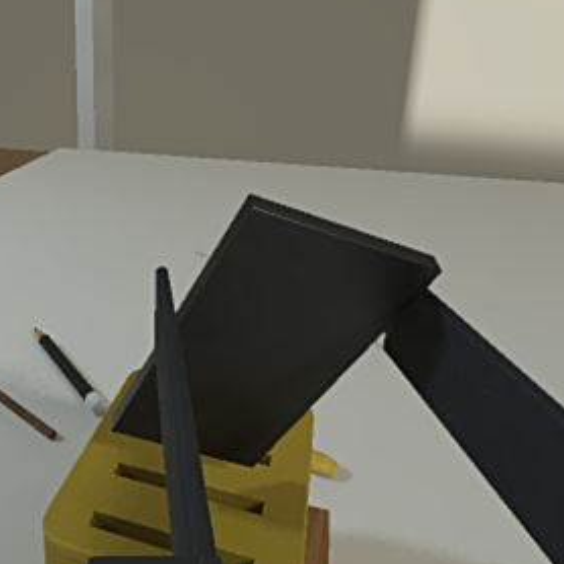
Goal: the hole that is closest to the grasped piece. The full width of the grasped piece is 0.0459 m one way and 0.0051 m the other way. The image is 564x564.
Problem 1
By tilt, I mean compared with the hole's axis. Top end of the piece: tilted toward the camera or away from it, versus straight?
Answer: Toward
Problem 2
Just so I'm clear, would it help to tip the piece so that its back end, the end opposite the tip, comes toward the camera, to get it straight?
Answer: No
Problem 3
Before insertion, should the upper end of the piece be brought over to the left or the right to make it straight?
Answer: left
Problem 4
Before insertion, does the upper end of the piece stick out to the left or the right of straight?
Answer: right
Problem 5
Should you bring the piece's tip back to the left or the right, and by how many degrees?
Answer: The right, 22°
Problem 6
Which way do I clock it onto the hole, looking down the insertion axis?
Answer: Clockwise
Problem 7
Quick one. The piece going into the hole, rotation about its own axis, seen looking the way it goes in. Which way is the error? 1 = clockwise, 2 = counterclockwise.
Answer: 2
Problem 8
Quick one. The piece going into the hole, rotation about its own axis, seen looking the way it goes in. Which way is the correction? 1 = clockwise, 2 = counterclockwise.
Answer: 1
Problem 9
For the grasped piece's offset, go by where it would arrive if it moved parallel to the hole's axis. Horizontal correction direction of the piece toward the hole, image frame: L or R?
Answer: R
